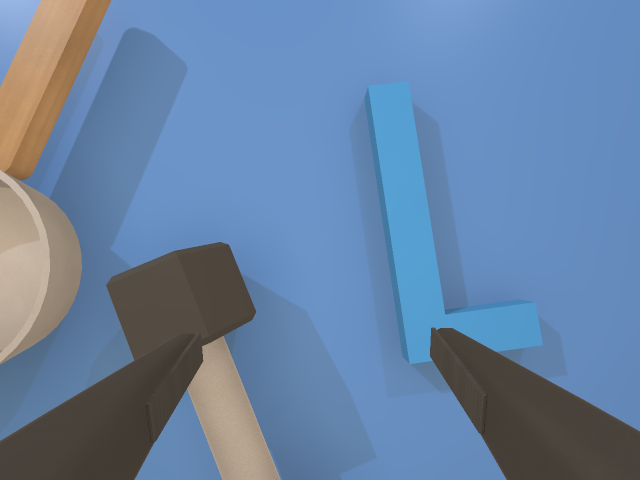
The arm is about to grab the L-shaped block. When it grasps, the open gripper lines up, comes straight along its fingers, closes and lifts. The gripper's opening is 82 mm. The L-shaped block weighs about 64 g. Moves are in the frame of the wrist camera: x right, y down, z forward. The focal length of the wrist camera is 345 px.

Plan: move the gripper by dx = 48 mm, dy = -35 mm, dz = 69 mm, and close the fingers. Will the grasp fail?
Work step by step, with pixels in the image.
Open fingertips: [330, 246] and [476, 243]
Their height above the table: 10 mm
Way in: clear.
The fingers overlap it by 6 mm from their tips.
Width at the pads: 24 mm
Once gripped, the pads press on it about 5° from head-on.
Weight: about 64 g
Center of mass: [425, 245]
The pads can hold that.
Answer: No.

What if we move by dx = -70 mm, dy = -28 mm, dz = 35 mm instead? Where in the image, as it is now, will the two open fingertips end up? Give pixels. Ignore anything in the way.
[75, 262] and [254, 259]

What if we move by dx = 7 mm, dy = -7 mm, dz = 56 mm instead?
[252, 300] and [409, 297]

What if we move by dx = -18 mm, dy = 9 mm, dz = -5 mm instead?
[146, 377] and [383, 371]

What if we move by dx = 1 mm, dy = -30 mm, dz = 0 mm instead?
[206, 261] and [433, 257]

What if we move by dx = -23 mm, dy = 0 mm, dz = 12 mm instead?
[154, 337] and [362, 332]

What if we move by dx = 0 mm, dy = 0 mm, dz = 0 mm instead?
[202, 347] and [430, 342]

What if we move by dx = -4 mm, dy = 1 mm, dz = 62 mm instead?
[234, 312] and [386, 309]

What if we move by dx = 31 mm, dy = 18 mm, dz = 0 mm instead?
[289, 396] and [516, 391]
